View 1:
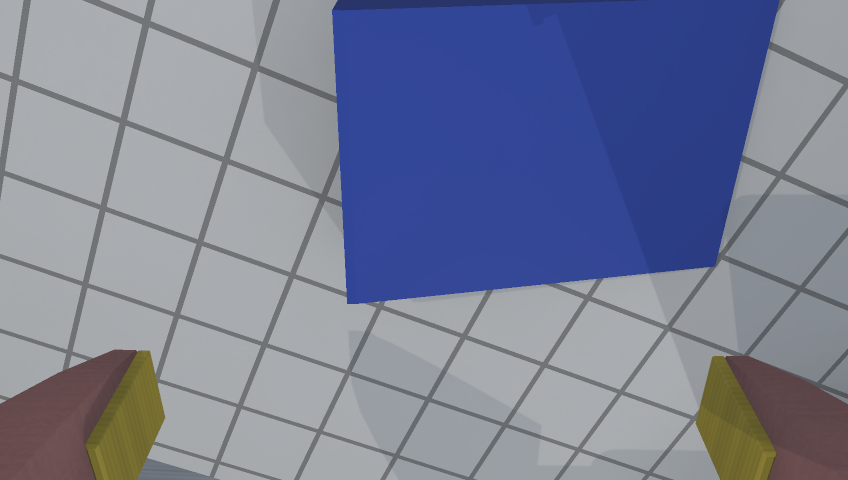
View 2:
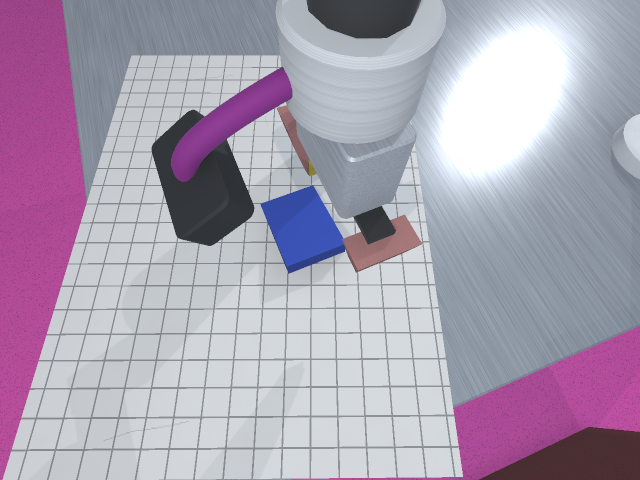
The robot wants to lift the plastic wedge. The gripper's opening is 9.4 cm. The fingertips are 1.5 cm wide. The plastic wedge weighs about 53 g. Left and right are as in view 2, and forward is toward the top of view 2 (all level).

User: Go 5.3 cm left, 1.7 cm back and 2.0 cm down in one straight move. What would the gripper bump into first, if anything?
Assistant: Nothing
